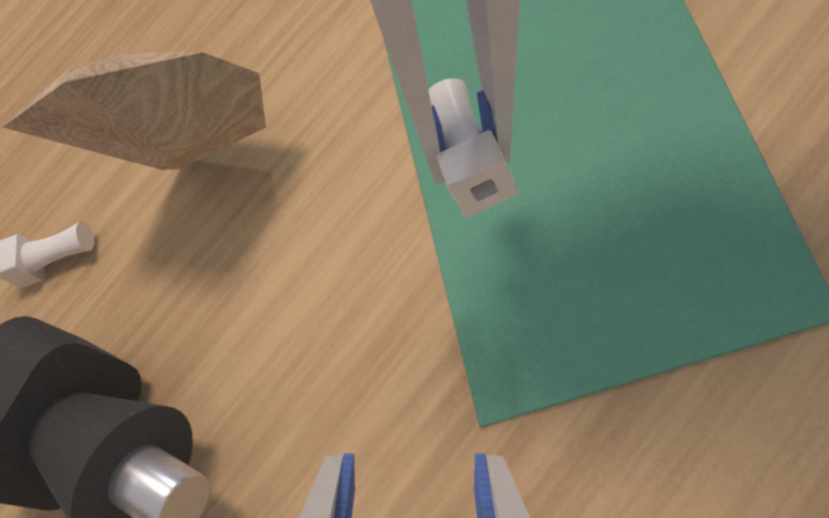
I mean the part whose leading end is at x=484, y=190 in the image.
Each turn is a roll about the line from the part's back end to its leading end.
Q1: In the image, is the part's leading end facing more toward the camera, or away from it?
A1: toward
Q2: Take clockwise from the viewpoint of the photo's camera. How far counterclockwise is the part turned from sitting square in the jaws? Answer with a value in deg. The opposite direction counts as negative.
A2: 12
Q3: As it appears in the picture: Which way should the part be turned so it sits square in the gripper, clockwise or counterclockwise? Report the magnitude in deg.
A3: 12° clockwise
